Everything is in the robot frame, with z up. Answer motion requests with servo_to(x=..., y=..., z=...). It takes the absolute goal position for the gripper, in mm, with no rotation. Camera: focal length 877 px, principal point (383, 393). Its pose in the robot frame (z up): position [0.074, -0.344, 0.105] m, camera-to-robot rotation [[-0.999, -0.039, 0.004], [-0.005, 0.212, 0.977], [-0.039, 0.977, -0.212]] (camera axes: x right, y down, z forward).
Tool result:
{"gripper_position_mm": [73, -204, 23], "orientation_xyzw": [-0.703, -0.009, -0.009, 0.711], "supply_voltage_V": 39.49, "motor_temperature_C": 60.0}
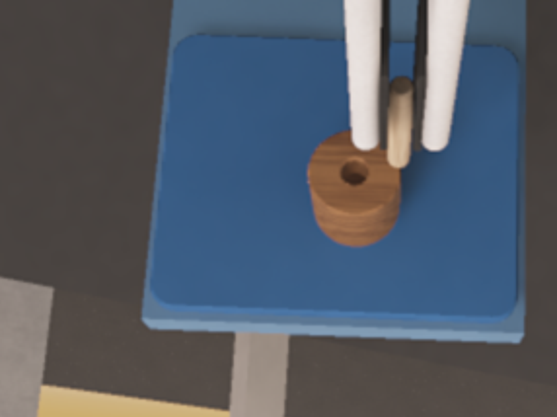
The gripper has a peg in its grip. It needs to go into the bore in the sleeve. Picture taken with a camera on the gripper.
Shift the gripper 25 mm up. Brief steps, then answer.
Now at [73, -204, 23]
Move by [0, 0, 25]
x: 73 + 0 = 73
y: -204 + 0 = -204
z: 23 + 25 = 48
=> servo_to(x=73, y=-204, z=48)
